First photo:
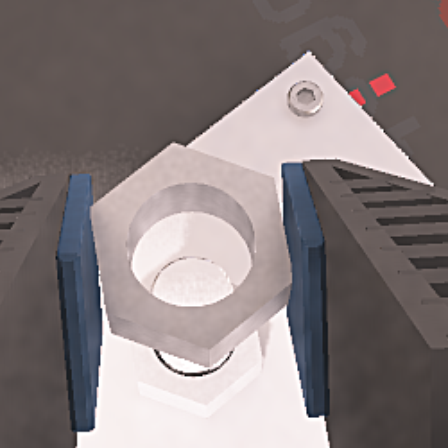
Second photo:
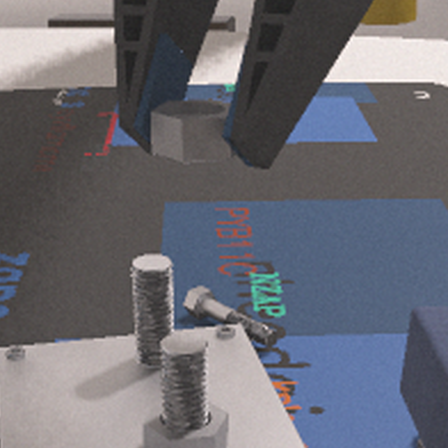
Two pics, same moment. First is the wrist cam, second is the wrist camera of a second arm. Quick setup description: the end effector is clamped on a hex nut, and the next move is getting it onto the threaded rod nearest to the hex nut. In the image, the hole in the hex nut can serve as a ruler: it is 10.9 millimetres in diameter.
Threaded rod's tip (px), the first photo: [191, 295]
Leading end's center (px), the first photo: [191, 269]
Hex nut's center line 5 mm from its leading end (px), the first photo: [191, 255]
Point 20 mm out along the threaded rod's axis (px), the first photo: [189, 242]
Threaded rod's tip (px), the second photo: [184, 342]
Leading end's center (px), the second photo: [198, 150]
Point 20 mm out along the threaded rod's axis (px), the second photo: [182, 251]
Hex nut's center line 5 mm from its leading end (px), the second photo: [197, 126]
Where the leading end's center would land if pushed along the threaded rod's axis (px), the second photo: [201, 325]
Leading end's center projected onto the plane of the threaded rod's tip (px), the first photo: [196, 366]

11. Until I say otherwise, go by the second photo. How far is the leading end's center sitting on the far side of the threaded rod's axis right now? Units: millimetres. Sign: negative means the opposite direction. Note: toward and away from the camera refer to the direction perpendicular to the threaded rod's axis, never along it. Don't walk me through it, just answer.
8

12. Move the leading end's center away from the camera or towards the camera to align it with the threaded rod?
Towards

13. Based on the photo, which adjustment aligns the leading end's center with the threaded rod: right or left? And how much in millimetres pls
Left, 4 mm

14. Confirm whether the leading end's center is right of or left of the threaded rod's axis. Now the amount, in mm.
Right, 4 mm

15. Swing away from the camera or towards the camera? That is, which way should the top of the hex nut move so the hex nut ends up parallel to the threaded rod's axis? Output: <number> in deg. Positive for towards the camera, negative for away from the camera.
2

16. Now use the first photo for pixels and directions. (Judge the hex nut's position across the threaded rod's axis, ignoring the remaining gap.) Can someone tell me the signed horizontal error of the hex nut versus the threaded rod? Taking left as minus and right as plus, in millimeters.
+1 mm

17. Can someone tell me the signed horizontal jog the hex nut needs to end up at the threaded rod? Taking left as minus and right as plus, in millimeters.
-1 mm

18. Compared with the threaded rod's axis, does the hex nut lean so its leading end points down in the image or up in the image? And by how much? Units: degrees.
Up, 2°

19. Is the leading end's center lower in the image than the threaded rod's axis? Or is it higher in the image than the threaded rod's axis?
Lower

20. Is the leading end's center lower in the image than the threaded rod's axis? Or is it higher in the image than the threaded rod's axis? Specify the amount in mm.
Lower, 8 mm
